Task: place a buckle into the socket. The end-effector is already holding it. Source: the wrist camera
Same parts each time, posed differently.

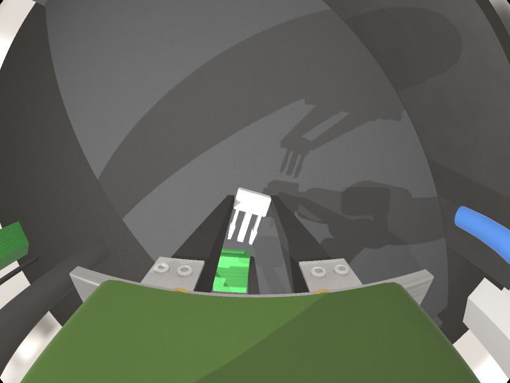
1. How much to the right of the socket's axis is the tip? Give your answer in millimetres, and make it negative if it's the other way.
+6.7
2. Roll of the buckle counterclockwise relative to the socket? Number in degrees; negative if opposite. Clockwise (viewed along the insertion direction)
0
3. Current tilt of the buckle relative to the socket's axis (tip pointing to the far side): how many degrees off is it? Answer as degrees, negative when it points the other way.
+2
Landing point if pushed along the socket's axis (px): (239, 252)
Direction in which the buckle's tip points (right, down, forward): [-0.30, 0.92, 0.24]

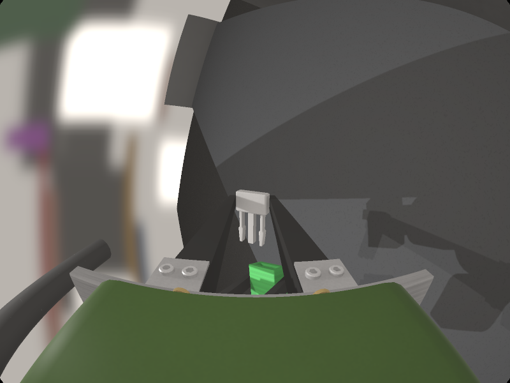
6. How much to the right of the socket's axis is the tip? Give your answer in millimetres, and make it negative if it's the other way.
-11.6
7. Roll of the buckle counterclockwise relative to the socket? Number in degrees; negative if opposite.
+27
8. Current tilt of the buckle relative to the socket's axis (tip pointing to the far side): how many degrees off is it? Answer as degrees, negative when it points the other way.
+21
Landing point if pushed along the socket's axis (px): (253, 262)
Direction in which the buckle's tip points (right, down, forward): [-0.01, 0.97, 0.24]
